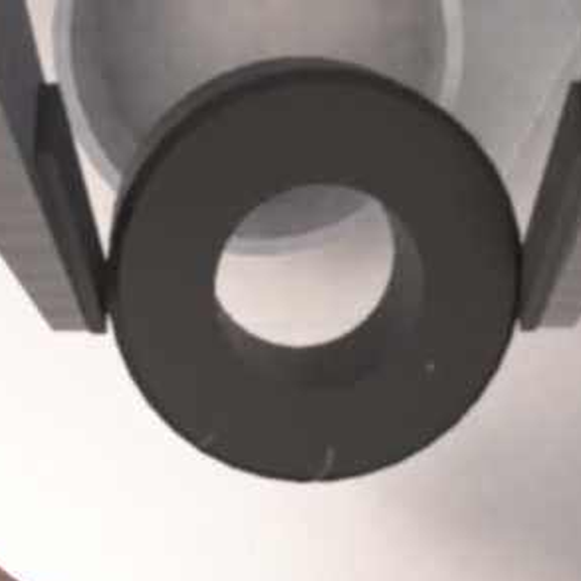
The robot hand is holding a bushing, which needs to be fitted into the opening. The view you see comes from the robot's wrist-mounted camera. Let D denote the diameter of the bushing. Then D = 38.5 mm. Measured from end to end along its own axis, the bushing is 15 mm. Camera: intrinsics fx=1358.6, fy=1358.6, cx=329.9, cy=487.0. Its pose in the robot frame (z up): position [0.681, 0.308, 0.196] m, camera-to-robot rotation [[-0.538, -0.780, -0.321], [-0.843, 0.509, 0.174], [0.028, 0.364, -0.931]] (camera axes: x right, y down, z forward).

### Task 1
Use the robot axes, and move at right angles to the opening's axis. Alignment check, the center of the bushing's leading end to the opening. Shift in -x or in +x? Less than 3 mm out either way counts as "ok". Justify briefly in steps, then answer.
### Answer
Move right ≈ -4.4 mm, along [-0.54, -0.84, 0.00]
Move down in the image ≈ -18.1 mm, along [-0.84, 0.54, 0.00]
x: -4.4 × -0.54 + -18.1 × -0.84 = 17.6 mm
Final answer: +x
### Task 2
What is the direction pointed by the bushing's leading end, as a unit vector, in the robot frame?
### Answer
[0.06, 0.09, -0.99]
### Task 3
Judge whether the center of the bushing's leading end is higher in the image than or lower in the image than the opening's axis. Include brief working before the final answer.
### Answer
Leading end at [301, 255], opening at [258, 52]
Gap along the axis ≈ 22.3 mm
Pushed straight in, it lands at [299, 215]
Its miss has a component of 163.5 px down in the image
Scale that way ≈ 9.02 px/mm
Offset = 163.5 / 9.02 = 18.1 mm
Final answer: Lower
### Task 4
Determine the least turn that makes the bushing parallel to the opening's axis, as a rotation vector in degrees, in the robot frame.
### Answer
[-5, 4, 0]
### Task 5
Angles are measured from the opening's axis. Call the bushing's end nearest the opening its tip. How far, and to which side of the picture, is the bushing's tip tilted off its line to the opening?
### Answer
6° to the left
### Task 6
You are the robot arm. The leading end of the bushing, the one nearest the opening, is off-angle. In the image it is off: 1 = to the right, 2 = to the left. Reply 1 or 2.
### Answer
2
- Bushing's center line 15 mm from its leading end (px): [320, 289]
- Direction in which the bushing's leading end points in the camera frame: [-0.13, -0.36, 0.92]
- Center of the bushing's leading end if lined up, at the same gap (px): [253, 67]
